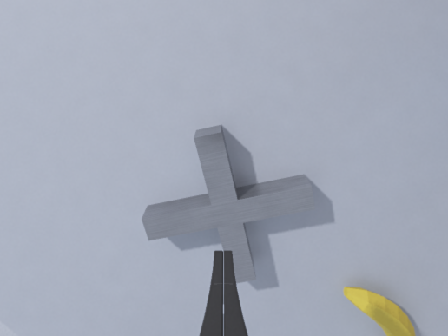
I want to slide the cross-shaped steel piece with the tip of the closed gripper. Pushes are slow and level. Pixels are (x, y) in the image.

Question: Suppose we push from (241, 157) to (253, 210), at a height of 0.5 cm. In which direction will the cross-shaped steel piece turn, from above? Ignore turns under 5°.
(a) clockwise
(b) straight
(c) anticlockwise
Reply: a
